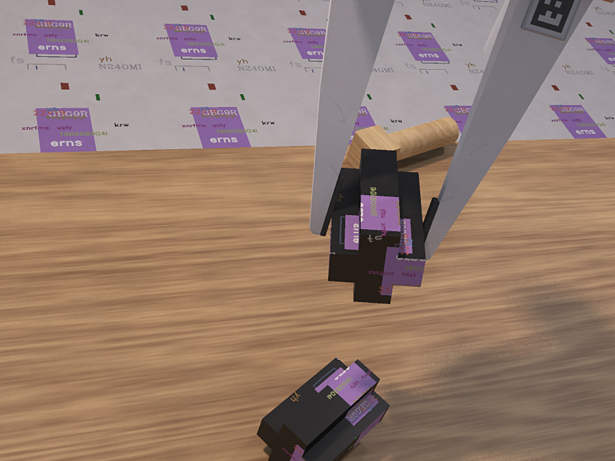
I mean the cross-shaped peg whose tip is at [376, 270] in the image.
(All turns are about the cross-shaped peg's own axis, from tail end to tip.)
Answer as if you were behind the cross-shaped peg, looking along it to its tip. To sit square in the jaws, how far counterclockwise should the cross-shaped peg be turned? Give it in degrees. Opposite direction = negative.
13
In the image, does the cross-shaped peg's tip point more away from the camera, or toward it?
toward
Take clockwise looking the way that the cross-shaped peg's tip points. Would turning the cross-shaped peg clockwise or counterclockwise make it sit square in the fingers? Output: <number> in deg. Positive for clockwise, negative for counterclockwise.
-13
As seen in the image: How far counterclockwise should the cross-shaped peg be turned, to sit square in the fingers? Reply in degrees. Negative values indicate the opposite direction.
-13
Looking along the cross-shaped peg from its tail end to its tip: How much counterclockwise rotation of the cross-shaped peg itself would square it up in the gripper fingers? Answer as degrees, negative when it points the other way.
13
